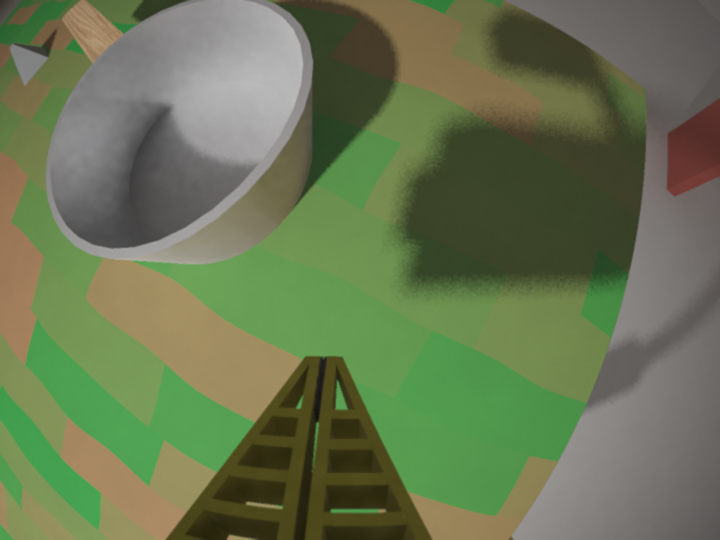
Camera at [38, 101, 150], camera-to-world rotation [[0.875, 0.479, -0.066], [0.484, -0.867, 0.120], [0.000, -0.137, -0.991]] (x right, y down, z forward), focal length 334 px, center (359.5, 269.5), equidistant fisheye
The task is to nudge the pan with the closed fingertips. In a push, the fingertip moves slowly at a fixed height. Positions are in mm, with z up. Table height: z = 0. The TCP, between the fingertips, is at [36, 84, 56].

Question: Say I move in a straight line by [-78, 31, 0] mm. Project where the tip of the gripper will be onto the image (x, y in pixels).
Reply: [178, 161]

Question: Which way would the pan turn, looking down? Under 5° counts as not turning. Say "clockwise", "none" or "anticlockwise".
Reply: none
